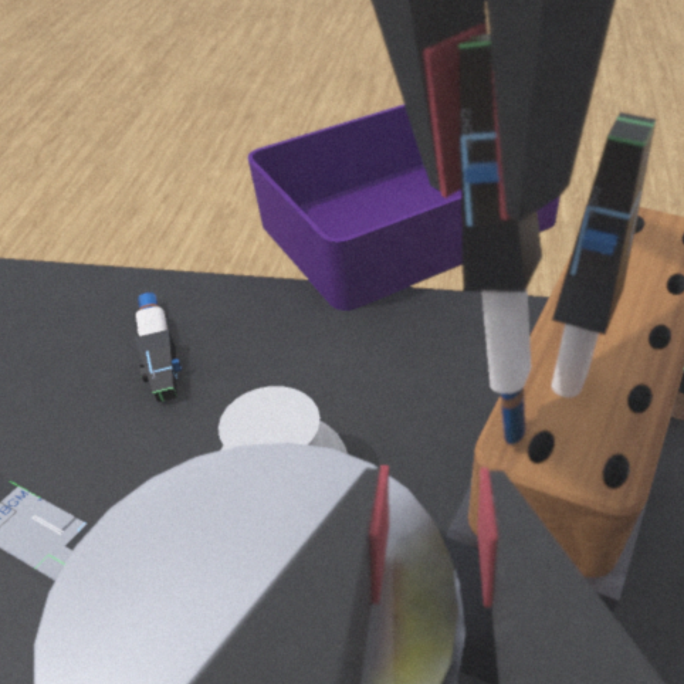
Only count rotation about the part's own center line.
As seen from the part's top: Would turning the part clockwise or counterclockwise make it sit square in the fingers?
clockwise
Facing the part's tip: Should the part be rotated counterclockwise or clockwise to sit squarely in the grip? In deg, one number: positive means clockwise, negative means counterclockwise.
-30
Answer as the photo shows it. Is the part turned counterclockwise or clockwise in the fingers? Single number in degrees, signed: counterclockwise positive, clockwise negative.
30
